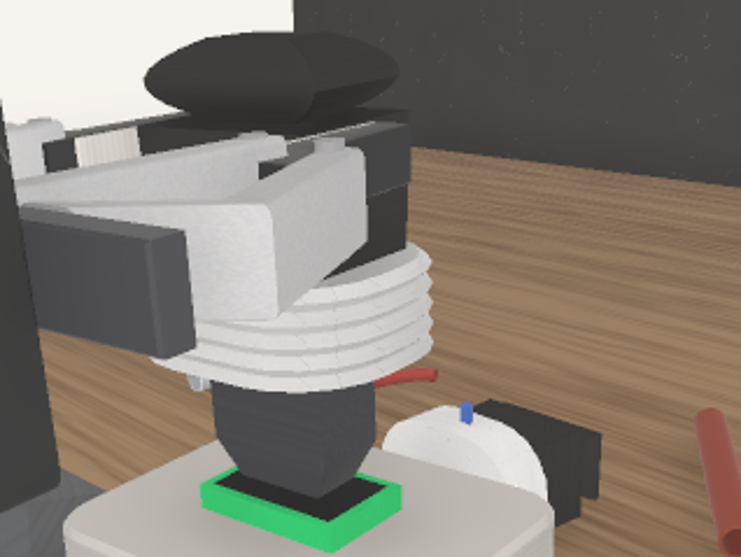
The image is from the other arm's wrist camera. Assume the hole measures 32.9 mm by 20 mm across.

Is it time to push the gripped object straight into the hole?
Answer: Yes. It's lined up and straight, so push it straight in.
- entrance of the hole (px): [299, 484]
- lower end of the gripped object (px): [297, 476]
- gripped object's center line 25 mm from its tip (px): [289, 366]
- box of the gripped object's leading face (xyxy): [242, 455, 353, 498]
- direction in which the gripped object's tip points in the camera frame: [0.06, 0.91, 0.41]
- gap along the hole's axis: 2.0 mm
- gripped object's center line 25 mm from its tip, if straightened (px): [290, 366]
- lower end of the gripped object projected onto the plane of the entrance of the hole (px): [298, 484]
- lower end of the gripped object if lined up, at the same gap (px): [298, 476]
